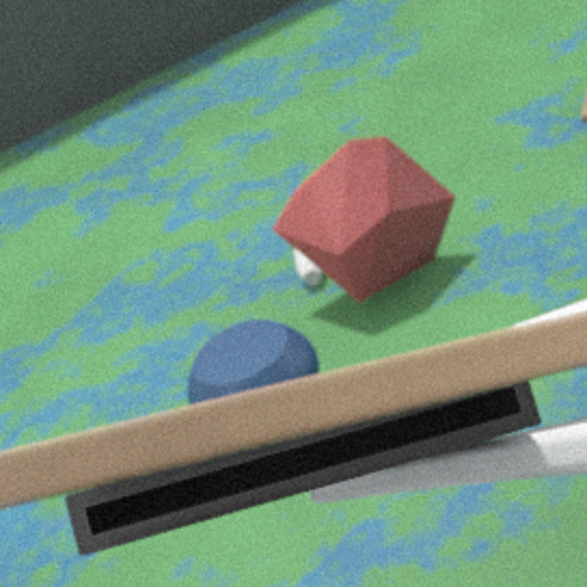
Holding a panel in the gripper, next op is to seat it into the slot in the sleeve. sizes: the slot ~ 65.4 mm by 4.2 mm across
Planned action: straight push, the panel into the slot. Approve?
Not yet. Turn the panel 2.1° anticlockwise, as seen from its tail end. Move the panel 1.2 mm to the right and 4.8 mm toward the bottom of the picture. Then guide it straight in.
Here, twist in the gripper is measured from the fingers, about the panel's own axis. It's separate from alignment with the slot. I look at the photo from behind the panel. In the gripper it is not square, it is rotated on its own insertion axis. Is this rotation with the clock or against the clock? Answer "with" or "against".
against
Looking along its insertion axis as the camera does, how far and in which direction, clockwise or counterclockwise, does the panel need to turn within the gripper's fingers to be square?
It needs to turn 9.4° clockwise in the fingers.
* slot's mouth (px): (305, 459)
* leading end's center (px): (297, 426)
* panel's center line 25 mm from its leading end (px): (302, 422)
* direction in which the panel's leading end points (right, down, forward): [-0.03, 0.09, 1.00]
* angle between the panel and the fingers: 45.5°
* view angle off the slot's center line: 2.0°
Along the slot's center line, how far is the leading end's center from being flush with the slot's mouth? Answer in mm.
Unclear from nearly end-on: probably 0 to 9 mm. A look from the side would settle it.
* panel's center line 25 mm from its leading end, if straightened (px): (302, 422)
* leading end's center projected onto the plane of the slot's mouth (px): (297, 426)
